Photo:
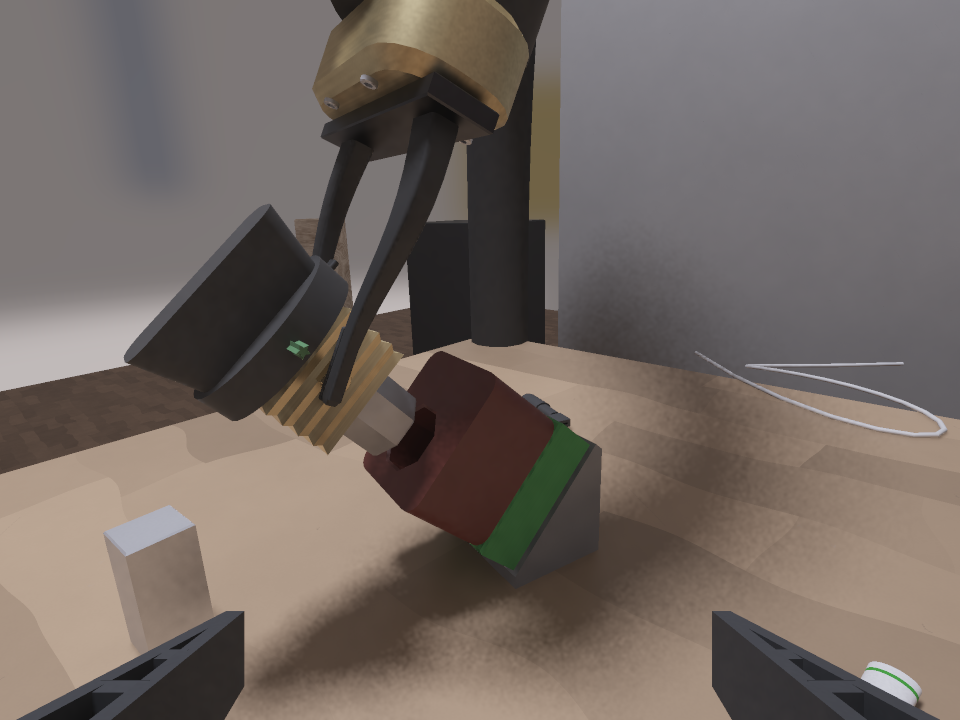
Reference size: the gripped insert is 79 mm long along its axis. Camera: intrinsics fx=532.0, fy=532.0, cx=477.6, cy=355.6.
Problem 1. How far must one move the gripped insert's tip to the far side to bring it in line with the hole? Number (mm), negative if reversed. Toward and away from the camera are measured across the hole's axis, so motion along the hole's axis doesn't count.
9.1

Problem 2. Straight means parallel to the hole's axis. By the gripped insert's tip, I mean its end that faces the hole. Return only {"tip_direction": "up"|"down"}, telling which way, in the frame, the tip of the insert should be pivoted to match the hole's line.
{"tip_direction": "up"}

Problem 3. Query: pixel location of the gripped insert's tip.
(390, 424)

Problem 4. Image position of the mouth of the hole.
(410, 436)

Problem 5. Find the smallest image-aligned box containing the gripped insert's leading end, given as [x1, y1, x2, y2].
[366, 396, 416, 454]

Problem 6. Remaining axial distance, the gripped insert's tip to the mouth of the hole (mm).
15.8 mm

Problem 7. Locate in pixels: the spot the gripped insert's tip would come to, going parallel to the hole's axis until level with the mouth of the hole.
(421, 443)

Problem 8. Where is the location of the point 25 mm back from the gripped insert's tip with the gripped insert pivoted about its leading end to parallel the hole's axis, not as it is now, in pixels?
(335, 391)
